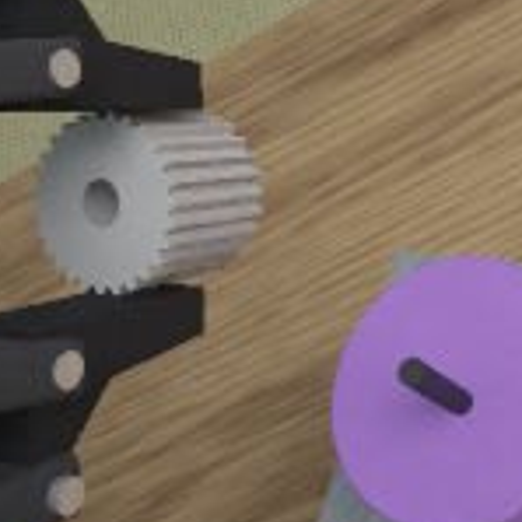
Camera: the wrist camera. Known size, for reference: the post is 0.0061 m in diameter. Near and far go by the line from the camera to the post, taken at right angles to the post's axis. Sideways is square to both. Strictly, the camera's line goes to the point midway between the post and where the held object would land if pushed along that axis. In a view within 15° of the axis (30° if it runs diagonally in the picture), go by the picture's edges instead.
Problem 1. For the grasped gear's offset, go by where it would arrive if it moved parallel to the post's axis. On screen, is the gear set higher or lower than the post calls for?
higher

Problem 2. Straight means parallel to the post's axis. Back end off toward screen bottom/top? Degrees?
Toward screen bottom, 24.2°

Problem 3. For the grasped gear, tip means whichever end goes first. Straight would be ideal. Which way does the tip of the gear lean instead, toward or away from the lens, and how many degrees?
Away from the lens, 16.5°

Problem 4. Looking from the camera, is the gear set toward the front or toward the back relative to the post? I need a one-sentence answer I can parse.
It is set toward the back.

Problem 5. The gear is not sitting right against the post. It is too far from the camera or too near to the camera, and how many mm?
Too far from the camera, by 8.5 mm.

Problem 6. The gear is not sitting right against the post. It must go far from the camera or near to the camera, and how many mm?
Near to the camera, by 8.5 mm.
